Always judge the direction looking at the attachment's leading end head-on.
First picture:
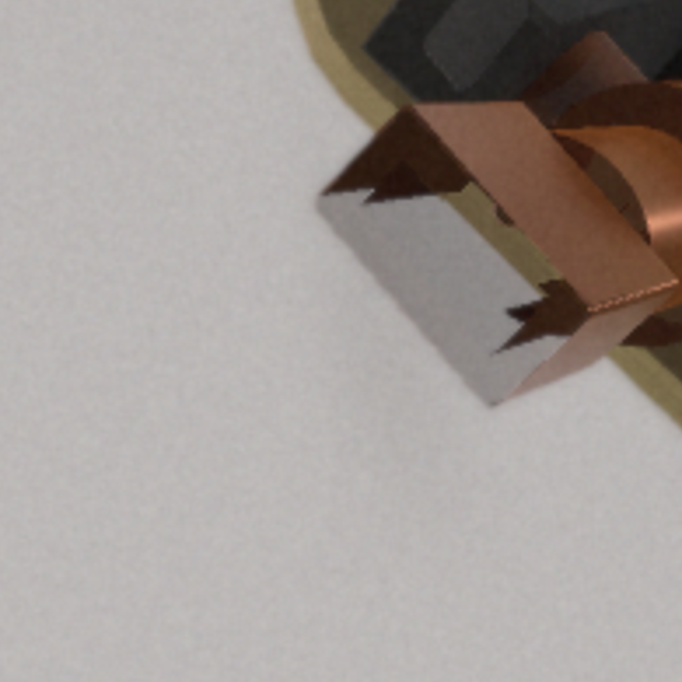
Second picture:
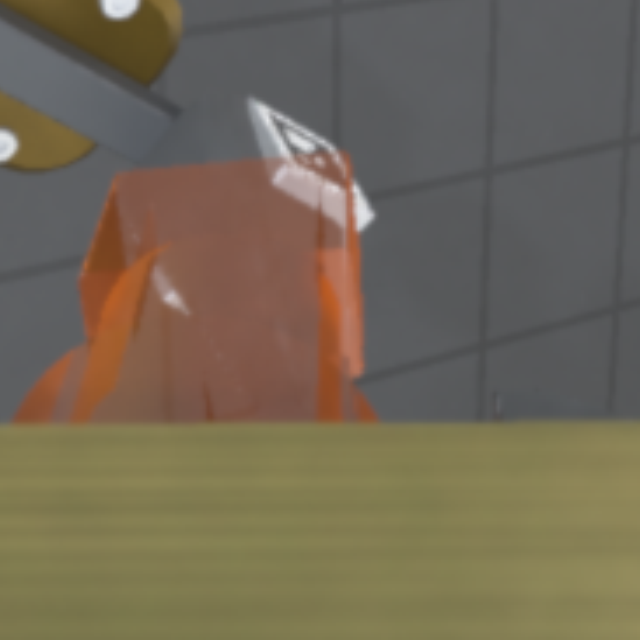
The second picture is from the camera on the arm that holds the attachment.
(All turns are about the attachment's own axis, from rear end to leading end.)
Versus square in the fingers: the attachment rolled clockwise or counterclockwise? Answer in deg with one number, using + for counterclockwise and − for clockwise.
-5

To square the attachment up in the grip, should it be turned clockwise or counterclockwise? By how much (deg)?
Counterclockwise, 5 degrees
